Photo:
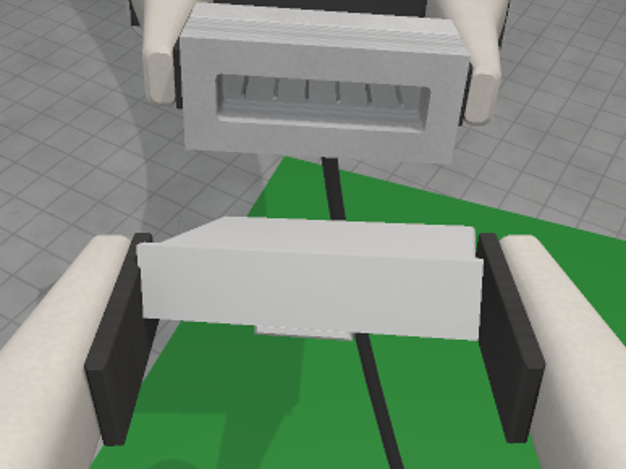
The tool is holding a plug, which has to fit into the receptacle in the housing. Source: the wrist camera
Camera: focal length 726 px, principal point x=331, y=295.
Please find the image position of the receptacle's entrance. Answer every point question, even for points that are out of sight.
x=322, y=104

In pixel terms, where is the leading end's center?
x=344, y=248

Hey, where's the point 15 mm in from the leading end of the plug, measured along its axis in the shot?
x=325, y=268

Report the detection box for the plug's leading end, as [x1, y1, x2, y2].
[221, 215, 475, 282]

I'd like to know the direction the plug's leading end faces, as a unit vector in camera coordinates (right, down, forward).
[0.19, -0.24, 0.95]

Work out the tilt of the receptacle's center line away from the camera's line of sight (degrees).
21

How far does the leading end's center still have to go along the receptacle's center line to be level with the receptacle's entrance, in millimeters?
36.4 mm

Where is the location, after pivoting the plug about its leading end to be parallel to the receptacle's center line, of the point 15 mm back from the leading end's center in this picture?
x=347, y=307

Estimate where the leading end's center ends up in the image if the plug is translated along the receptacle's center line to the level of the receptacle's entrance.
x=338, y=147

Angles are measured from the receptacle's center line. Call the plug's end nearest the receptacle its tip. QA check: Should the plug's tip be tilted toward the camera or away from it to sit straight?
The tip should be tilted 23° toward the camera.

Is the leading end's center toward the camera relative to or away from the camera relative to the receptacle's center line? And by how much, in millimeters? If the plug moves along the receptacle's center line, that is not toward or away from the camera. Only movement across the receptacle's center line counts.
8.8 mm away

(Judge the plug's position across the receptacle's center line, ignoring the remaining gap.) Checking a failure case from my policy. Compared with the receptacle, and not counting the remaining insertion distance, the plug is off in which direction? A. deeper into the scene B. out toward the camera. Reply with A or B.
A

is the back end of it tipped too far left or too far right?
left

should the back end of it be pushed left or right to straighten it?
right

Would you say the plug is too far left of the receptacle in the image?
No

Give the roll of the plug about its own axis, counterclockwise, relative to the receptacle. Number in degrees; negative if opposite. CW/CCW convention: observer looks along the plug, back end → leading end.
5

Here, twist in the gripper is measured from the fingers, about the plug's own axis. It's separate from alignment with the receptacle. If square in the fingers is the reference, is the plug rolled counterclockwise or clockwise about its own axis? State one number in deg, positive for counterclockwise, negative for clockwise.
-1

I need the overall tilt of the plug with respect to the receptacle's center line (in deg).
25
